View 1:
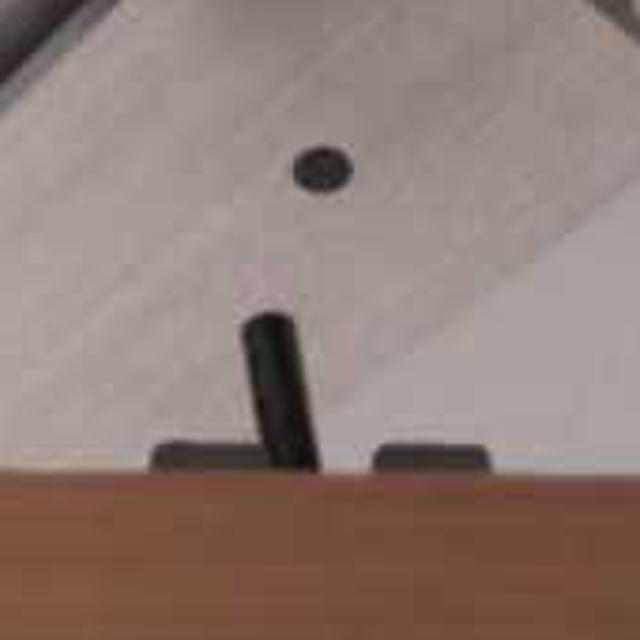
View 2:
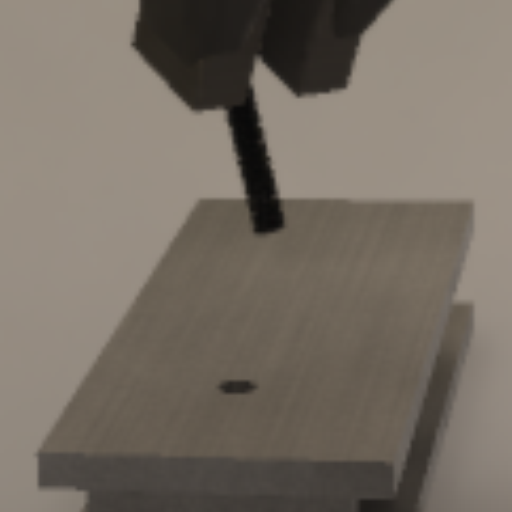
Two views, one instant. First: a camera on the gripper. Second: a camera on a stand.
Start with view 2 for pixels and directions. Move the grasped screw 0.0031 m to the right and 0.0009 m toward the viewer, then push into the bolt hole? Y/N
No. That move goes the wrong way. Swing the grasped screw's rear end 12° to the right and 5° toward the viewer, pivoting on its leading end. Move the grasped screw 0.0031 m to the left and 0.0009 m toward the viewer. Then guide it straight in.
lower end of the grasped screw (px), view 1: (268, 326)
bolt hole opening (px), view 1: (322, 170)
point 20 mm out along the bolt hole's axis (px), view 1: (332, 429)
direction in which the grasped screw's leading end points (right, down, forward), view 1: [-0.17, -0.82, 0.55]
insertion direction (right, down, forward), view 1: [-0.04, -0.71, 0.70]
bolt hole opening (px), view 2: (237, 387)
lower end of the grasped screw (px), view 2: (270, 230)
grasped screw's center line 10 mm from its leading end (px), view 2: (242, 115)
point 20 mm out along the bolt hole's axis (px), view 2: (231, 159)
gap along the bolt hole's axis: 0.0136 m
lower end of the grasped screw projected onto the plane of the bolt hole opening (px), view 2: (273, 382)
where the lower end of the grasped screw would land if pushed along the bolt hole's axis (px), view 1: (266, 157)
